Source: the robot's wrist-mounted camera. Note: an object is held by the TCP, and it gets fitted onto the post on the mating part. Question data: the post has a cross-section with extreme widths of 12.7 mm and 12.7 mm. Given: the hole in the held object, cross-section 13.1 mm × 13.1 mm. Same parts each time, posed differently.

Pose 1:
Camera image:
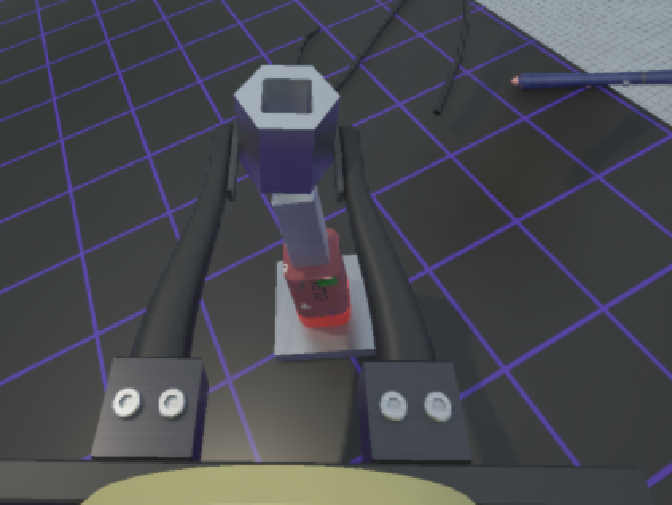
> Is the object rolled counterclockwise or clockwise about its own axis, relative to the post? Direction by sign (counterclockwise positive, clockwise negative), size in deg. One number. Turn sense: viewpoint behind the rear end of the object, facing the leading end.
0

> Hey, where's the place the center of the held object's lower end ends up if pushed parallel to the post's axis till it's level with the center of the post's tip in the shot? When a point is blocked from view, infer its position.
(291, 181)

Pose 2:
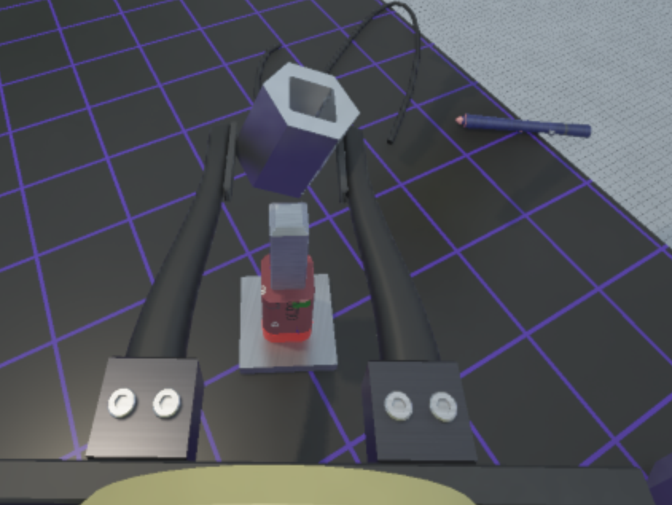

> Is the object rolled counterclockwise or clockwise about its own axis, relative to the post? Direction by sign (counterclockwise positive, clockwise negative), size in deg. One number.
-3

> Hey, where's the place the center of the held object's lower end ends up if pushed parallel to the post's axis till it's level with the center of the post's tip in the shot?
(276, 216)

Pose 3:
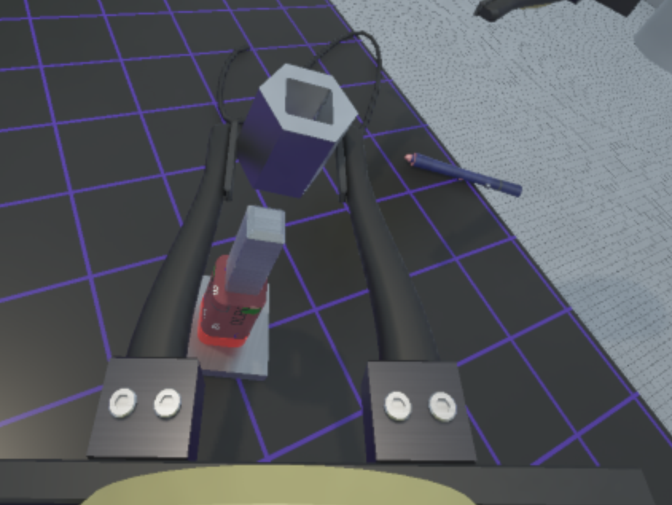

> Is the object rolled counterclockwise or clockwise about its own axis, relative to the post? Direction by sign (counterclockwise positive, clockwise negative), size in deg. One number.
-1

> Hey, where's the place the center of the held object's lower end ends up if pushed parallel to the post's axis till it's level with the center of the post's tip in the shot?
(255, 214)

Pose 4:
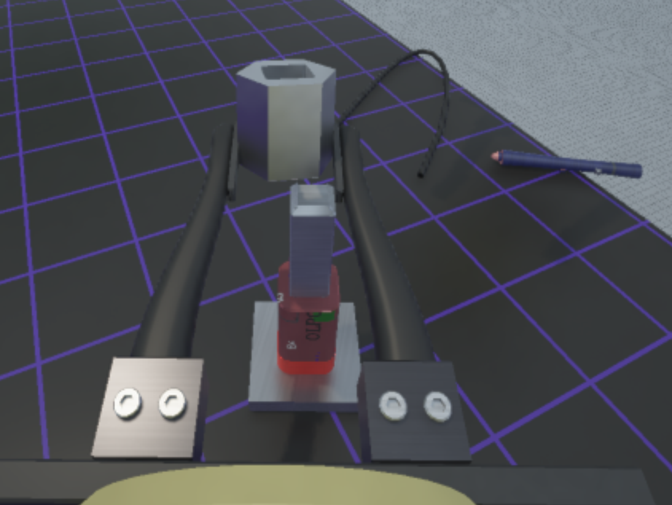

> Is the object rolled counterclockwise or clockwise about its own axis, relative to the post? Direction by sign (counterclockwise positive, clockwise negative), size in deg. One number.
11

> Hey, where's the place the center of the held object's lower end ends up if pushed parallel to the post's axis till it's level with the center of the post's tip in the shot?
(285, 187)
